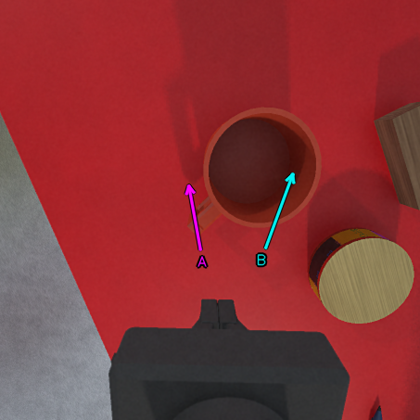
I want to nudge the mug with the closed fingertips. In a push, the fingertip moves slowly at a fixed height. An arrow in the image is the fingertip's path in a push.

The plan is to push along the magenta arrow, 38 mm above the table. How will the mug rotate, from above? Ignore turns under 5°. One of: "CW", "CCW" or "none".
CW
